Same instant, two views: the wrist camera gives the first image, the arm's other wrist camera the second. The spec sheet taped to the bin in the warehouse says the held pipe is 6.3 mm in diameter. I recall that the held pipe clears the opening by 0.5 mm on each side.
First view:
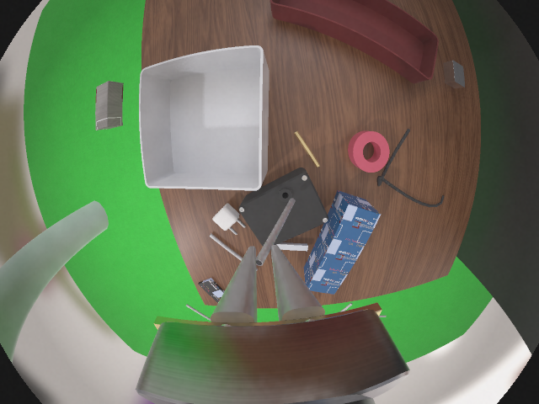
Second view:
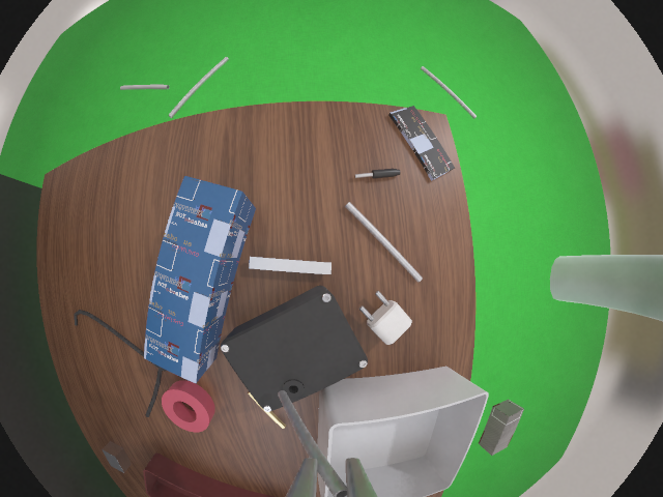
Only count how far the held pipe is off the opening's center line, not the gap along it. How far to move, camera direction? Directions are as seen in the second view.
1.6 mm away from the camera.

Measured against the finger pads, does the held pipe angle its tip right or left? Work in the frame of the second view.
Left

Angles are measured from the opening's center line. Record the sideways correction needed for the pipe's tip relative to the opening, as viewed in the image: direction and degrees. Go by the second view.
Right, 14°

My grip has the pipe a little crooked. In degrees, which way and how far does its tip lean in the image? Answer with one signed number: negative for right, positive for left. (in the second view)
14°

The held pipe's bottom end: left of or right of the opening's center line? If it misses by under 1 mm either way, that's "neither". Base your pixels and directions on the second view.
Left

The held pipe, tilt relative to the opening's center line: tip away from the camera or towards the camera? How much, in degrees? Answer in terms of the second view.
Away, 7°

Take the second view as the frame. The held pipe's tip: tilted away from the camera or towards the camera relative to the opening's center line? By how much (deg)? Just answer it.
Away, 7°
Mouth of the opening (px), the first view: (285, 195)
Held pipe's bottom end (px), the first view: (292, 200)
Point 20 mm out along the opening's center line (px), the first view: (285, 201)
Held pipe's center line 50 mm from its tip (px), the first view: (279, 224)
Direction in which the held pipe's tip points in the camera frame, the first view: [0.33, -0.44, 0.84]
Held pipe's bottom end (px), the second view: (282, 394)
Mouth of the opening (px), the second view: (293, 389)
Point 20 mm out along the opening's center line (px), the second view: (293, 403)
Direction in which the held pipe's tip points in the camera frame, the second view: [-0.39, 0.14, 0.91]
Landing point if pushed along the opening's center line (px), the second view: (282, 386)
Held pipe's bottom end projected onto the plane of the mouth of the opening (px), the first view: (292, 197)

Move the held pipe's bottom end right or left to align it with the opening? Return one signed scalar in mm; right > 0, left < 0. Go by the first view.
-7.9

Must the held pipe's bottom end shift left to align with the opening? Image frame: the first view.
Yes
